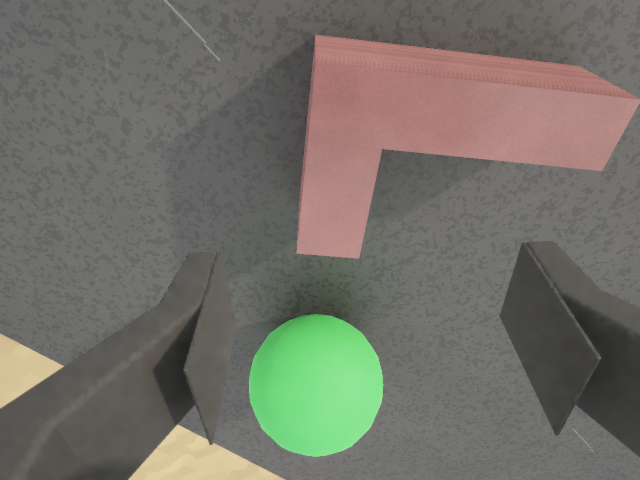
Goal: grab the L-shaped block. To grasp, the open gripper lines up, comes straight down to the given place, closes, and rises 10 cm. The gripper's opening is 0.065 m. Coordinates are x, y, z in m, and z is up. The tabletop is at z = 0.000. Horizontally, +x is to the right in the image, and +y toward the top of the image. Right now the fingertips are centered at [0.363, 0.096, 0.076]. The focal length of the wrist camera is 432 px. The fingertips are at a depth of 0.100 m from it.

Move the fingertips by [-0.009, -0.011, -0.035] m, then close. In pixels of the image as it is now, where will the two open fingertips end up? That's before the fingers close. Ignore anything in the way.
[223, 241] and [431, 234]

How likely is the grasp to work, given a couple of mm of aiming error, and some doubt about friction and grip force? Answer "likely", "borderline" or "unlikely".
unlikely
